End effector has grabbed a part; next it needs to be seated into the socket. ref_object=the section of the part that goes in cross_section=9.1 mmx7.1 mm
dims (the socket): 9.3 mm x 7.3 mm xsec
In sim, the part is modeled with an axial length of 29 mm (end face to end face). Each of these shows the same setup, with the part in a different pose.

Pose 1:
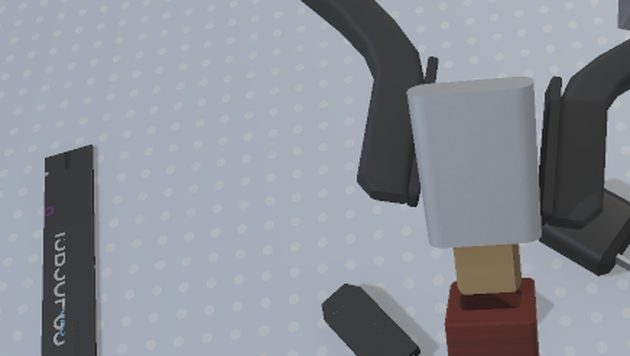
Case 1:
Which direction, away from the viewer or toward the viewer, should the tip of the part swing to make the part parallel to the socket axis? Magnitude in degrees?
0°
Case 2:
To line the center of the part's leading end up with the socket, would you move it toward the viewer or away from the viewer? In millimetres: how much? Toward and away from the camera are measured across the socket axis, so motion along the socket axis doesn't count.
0.0 mm
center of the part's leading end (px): (489, 284)
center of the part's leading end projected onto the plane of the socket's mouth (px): (491, 299)

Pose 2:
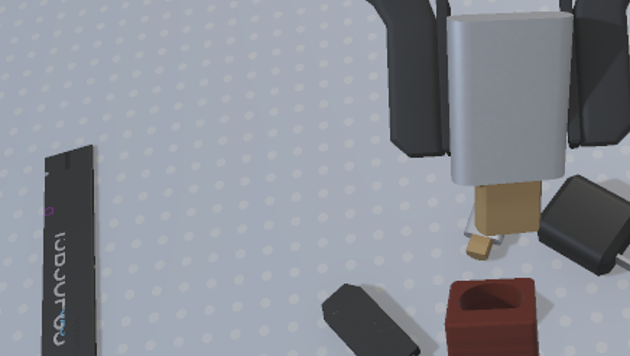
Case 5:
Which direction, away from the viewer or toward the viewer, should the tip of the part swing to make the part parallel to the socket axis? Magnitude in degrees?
away, 2°
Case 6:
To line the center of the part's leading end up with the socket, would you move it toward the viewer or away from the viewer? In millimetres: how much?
toward, 1.2 mm
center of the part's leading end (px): (507, 226)
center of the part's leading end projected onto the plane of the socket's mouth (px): (512, 293)

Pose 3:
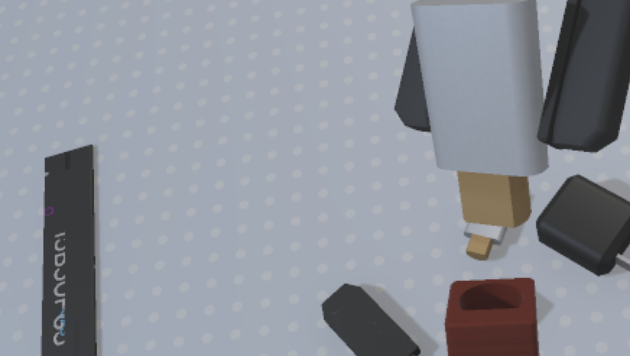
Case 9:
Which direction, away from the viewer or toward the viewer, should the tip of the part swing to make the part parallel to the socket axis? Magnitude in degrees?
0°
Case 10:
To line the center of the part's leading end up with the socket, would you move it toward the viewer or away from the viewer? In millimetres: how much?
away, 2.1 mm
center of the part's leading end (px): (497, 217)
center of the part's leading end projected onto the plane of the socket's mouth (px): (504, 306)

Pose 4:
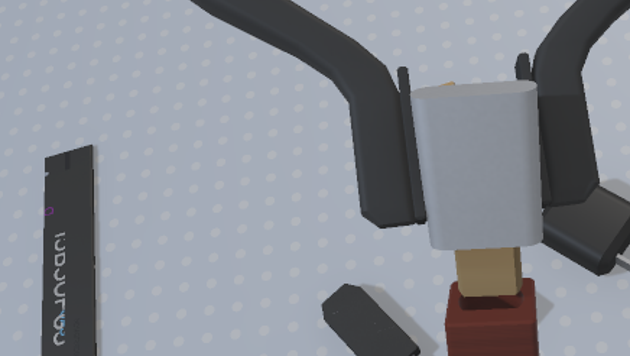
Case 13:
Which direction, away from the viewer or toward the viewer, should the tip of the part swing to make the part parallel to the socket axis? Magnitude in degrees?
0°
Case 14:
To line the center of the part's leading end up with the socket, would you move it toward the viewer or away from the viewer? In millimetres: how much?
0.0 mm
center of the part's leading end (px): (490, 287)
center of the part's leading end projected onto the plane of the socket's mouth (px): (491, 299)

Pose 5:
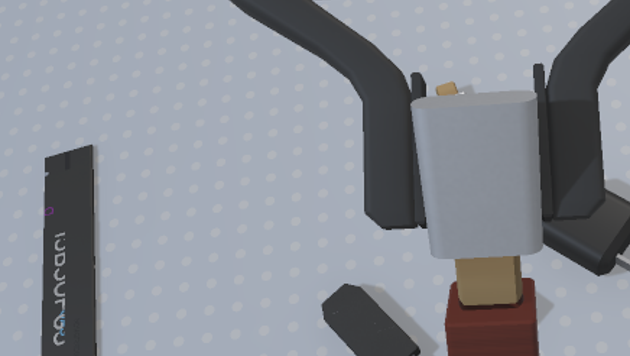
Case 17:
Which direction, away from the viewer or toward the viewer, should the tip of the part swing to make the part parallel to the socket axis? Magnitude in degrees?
0°
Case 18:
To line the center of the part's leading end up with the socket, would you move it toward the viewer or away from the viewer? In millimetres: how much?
0.0 mm
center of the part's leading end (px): (490, 295)
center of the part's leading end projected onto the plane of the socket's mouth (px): (491, 299)

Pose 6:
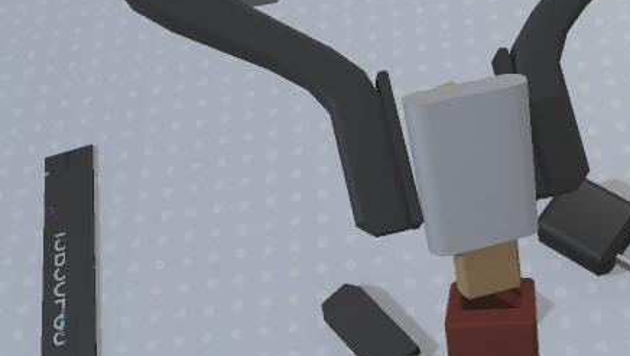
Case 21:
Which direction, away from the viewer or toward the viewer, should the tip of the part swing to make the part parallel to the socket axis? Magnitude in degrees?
toward, 2°
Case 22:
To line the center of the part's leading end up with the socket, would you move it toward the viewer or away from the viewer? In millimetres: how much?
toward, 0.1 mm
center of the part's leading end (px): (489, 284)
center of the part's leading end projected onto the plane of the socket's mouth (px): (490, 299)

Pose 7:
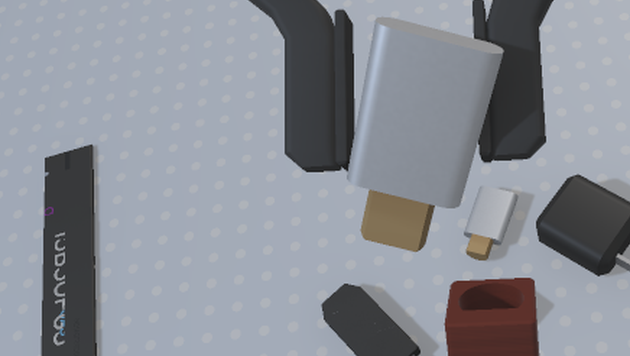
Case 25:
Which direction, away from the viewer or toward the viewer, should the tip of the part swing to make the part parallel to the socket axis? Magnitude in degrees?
toward, 3°
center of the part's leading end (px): (392, 237)
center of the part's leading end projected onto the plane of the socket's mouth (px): (402, 307)
